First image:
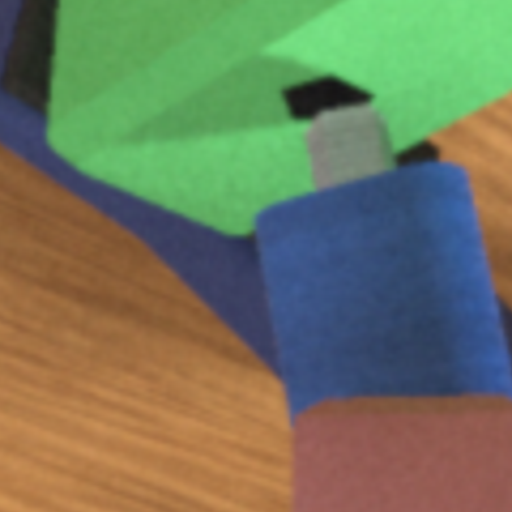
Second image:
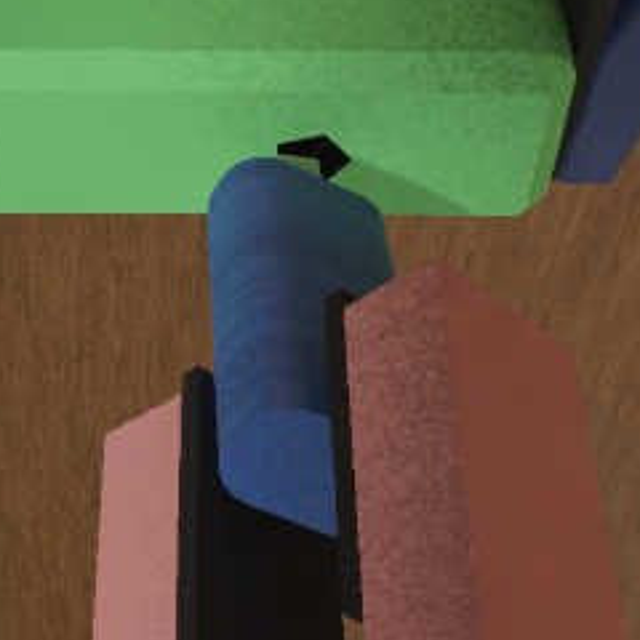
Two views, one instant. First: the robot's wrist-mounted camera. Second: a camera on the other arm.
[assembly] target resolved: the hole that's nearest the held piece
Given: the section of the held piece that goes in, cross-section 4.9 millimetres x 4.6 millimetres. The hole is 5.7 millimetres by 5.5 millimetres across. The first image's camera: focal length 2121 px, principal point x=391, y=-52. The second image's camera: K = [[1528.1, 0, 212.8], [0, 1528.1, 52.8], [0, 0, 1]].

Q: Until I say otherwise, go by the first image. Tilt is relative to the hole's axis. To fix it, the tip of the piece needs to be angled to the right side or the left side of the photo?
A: It needs to be angled to the right side.

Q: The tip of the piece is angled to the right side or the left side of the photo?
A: It is angled to the left side.

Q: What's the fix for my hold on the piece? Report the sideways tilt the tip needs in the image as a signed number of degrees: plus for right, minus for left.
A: 10.8°

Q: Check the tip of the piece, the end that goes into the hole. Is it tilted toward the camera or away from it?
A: Toward the camera

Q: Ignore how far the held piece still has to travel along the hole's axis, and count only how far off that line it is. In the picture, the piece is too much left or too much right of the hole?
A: Too much right

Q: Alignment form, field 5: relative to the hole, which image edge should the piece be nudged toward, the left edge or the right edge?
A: Left edge

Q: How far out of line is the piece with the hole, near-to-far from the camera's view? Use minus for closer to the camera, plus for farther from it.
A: -1 mm

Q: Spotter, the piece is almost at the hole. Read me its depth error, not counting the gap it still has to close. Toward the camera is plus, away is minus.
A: +1 mm

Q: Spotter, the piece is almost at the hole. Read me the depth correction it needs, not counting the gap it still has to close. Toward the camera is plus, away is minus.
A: -1 mm

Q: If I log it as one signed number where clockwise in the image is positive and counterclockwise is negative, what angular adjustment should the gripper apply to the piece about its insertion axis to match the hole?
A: -28.7°

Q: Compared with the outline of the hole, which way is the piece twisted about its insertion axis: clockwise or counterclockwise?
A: It's twisted clockwise.
